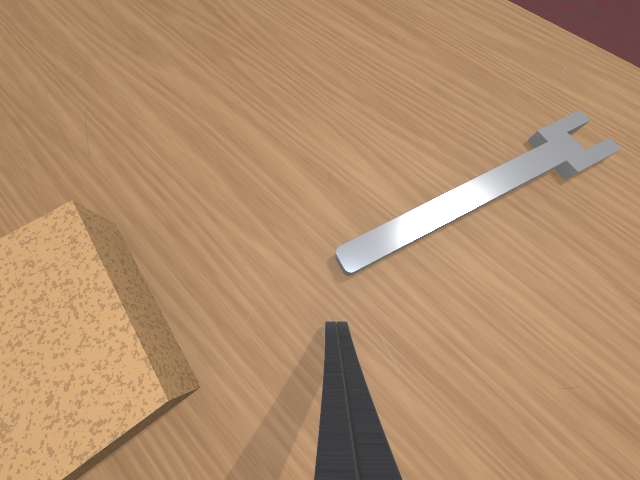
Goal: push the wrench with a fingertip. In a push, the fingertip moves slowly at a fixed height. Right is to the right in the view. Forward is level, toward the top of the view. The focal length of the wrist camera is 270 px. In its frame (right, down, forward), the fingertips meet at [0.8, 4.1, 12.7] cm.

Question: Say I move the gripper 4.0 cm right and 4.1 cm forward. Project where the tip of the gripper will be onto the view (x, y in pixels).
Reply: [411, 244]

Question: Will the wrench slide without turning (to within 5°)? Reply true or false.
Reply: true
